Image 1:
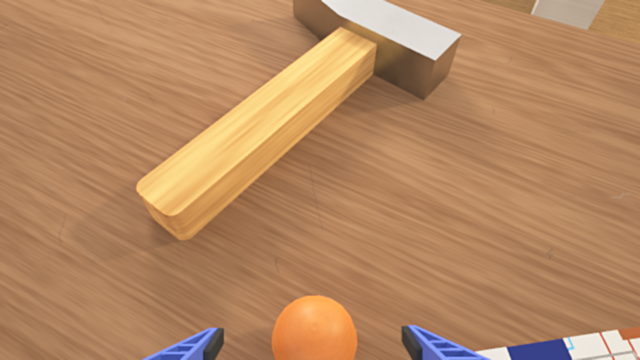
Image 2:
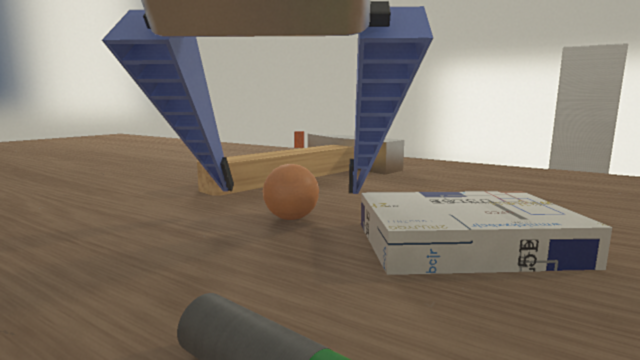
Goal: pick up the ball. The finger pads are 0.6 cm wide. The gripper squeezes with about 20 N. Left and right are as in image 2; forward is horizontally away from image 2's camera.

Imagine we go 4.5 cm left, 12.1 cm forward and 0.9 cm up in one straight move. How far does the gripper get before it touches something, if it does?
About 5.4 cm
